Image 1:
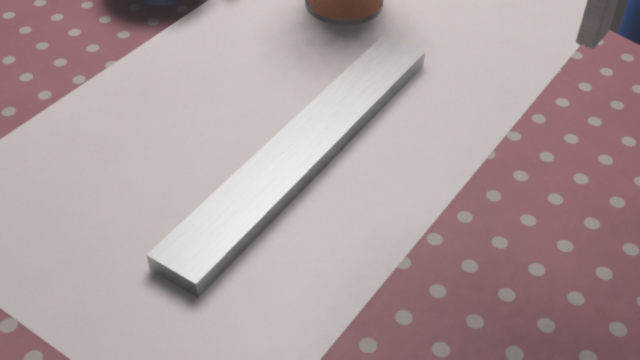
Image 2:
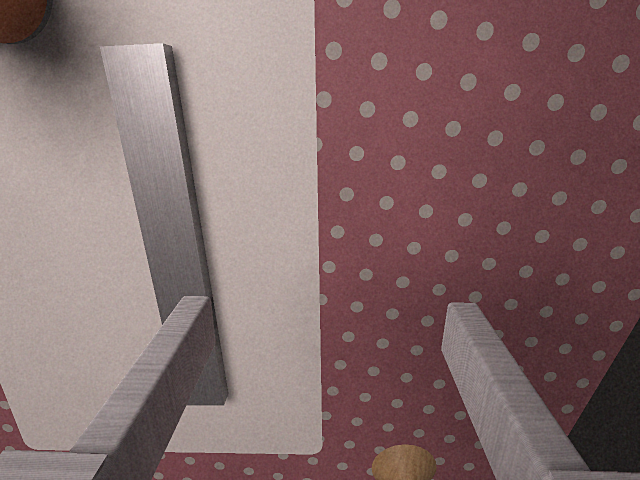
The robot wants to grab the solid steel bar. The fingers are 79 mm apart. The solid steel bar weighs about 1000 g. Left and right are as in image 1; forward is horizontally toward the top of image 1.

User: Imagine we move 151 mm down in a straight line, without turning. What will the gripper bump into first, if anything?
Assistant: The table
